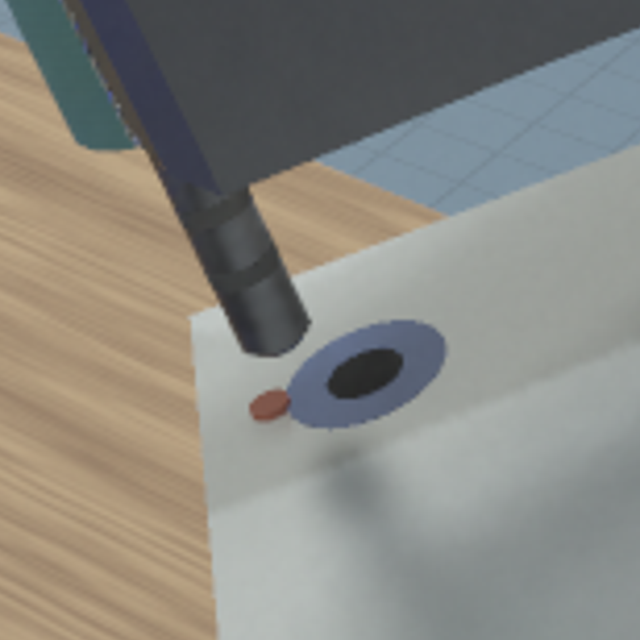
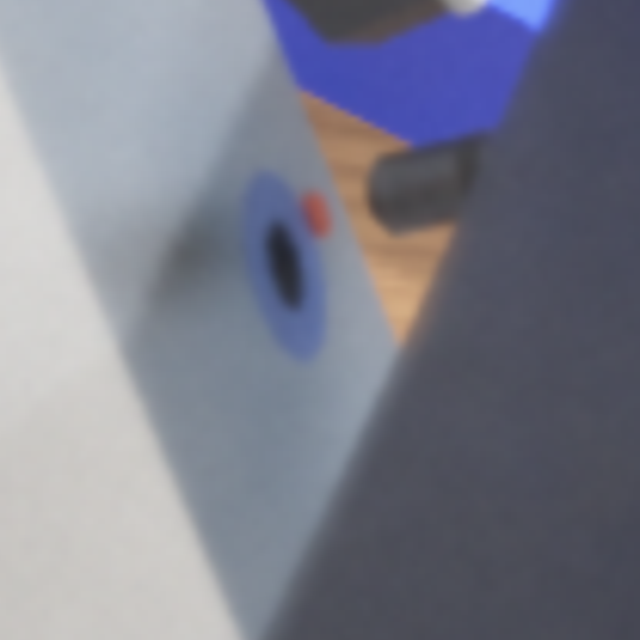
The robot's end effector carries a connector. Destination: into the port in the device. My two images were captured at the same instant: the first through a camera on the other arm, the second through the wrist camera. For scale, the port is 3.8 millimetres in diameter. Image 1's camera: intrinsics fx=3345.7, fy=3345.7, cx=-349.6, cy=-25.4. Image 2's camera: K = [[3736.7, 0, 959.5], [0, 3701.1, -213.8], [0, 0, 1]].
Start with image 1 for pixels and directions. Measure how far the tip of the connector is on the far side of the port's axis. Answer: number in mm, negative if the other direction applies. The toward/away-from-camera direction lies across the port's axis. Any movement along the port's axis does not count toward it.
0

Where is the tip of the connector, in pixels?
(279, 342)

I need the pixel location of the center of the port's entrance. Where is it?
(365, 374)

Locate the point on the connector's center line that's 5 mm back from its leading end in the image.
(238, 255)

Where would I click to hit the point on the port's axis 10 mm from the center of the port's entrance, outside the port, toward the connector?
(280, 203)

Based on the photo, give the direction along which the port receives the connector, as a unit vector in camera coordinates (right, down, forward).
[0.46, 0.82, 0.33]

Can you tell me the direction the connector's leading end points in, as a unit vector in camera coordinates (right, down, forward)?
[0.44, 0.84, 0.32]

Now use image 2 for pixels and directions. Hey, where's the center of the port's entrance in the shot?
(284, 265)

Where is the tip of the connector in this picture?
(377, 198)

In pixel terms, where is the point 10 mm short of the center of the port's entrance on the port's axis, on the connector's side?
(514, 207)

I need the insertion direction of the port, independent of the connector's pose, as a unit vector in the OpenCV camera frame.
[-0.95, 0.26, 0.16]

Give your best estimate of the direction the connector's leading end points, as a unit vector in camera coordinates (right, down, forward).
[-0.95, 0.24, 0.18]

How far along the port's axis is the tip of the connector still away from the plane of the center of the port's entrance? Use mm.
4 mm

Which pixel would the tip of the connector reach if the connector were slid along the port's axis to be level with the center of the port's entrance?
(295, 220)

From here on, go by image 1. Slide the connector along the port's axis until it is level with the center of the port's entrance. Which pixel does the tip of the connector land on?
(310, 403)
